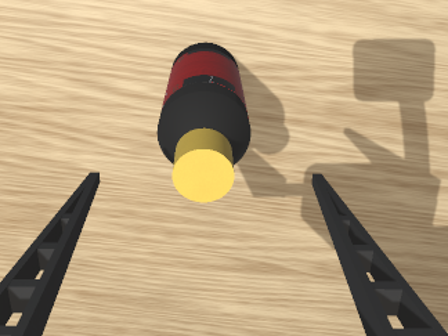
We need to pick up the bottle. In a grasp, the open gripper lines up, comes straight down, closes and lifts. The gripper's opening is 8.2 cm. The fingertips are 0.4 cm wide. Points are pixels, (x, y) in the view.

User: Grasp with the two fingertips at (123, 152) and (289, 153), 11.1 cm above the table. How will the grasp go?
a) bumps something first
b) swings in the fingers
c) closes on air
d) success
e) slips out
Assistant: d
